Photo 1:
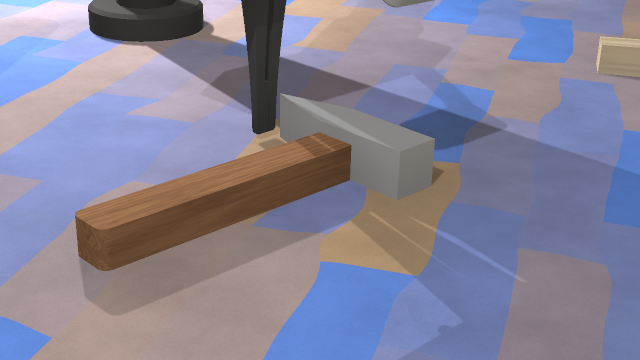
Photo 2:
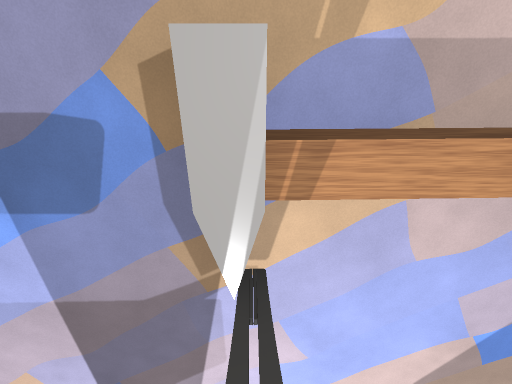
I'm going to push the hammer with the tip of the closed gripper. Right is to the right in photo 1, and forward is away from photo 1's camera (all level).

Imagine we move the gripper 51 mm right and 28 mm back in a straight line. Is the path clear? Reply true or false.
false
